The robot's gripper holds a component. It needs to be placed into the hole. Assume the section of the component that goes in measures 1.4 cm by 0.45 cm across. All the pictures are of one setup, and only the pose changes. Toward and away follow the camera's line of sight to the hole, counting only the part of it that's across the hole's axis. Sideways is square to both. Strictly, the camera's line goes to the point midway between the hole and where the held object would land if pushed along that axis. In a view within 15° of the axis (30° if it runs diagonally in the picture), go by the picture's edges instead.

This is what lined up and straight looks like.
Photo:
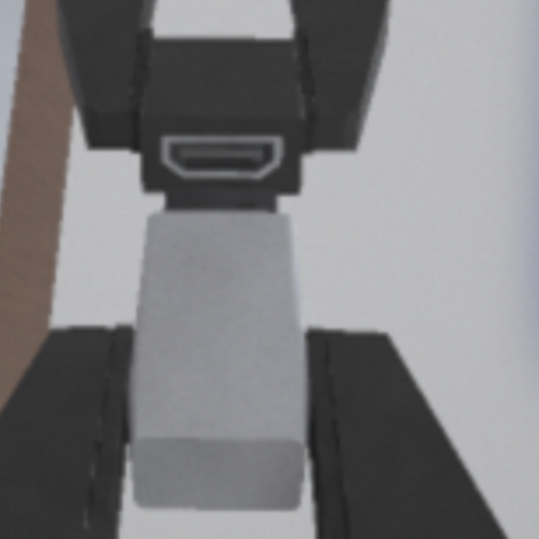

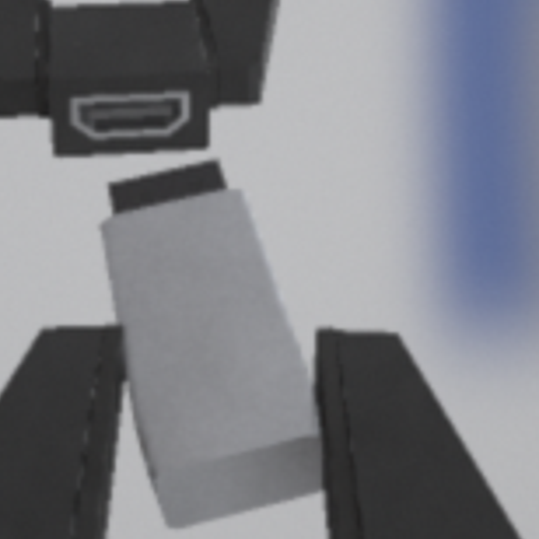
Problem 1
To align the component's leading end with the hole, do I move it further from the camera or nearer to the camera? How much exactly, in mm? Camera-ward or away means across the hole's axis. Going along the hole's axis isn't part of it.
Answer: nearer, 0.5 mm
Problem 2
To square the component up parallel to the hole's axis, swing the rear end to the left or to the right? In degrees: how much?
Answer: left, 5 degrees
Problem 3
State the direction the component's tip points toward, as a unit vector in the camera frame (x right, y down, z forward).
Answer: [-0.20, -0.57, 0.80]

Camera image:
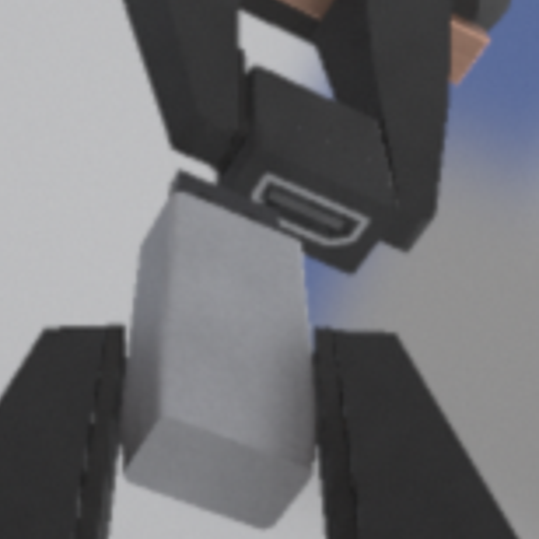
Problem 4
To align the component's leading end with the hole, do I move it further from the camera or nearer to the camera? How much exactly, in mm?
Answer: further, 7.5 mm
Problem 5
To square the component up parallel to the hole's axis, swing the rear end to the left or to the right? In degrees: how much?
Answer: 0 degrees
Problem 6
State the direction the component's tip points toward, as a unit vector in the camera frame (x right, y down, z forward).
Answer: [0.02, -0.48, 0.88]

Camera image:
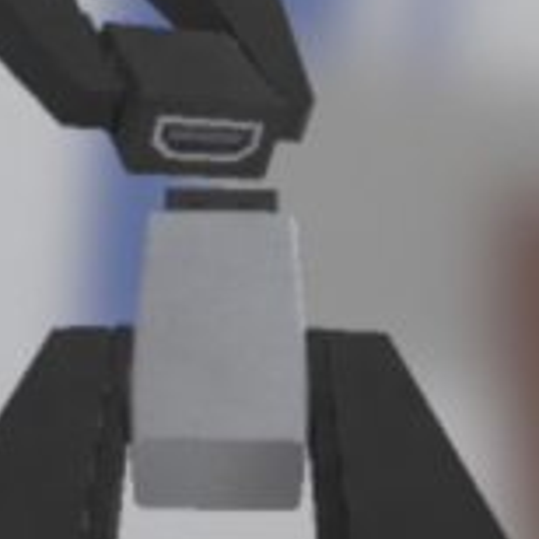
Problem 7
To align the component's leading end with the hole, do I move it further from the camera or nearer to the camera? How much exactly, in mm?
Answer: further, 3.5 mm
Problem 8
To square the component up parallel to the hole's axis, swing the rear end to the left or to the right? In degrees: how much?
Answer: right, 17 degrees
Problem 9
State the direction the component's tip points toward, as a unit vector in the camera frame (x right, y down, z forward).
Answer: [0.02, -0.48, 0.88]
